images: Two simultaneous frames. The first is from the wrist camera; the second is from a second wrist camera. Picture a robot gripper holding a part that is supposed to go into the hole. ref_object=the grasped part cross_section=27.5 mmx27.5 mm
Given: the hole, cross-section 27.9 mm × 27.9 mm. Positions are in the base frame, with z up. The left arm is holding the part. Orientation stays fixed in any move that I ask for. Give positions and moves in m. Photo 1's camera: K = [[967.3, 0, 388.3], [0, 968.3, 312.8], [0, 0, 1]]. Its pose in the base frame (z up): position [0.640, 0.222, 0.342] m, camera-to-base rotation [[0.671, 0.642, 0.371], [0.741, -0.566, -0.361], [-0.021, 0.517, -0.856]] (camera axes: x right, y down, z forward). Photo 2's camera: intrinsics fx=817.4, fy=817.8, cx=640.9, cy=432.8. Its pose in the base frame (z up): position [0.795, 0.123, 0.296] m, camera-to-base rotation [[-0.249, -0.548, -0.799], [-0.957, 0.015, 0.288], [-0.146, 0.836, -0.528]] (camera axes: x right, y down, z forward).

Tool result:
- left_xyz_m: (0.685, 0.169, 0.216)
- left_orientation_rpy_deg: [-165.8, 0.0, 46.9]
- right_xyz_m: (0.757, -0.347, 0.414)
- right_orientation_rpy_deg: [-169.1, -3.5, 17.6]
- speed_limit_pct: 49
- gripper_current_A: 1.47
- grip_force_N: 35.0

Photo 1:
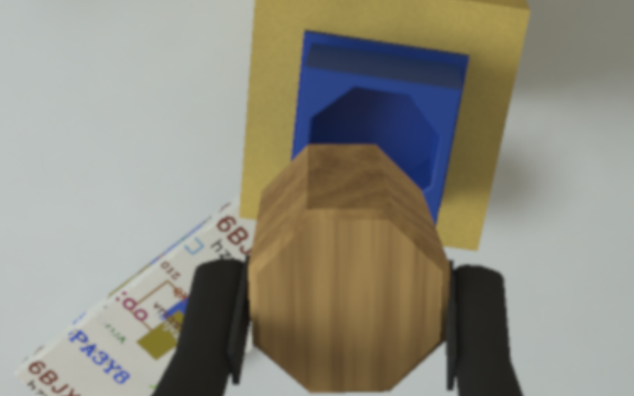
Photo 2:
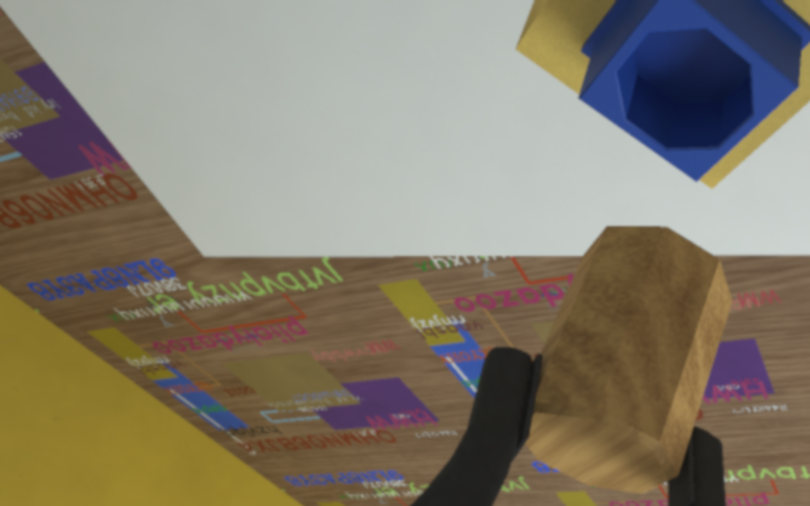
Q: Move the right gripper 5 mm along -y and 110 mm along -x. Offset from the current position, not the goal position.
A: (-0.110, -0.005, 0.000)
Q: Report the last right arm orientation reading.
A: [-169.1, -3.5, 17.6]
